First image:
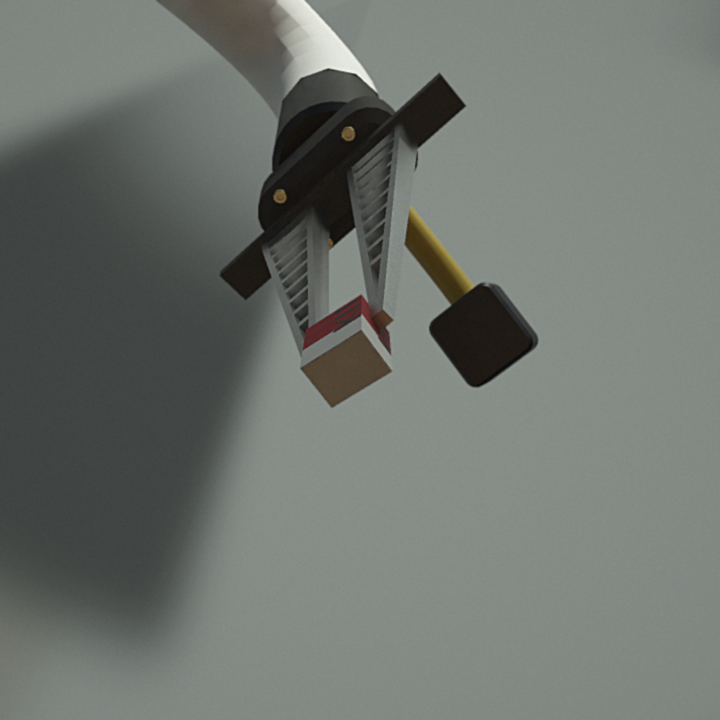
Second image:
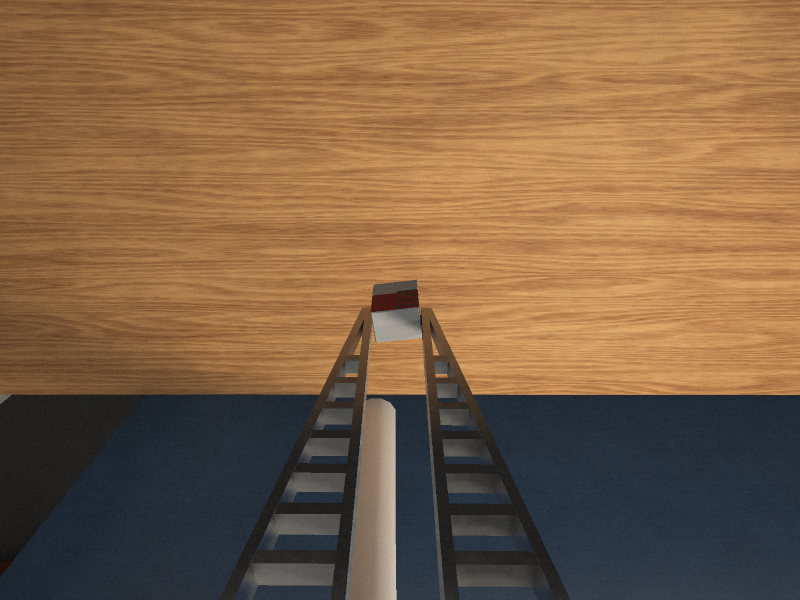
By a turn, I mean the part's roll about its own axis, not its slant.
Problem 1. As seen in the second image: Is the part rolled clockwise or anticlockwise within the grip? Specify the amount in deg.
7.4 degrees anticlockwise
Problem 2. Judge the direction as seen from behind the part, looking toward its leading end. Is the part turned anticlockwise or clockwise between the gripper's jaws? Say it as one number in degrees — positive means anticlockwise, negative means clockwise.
7.4
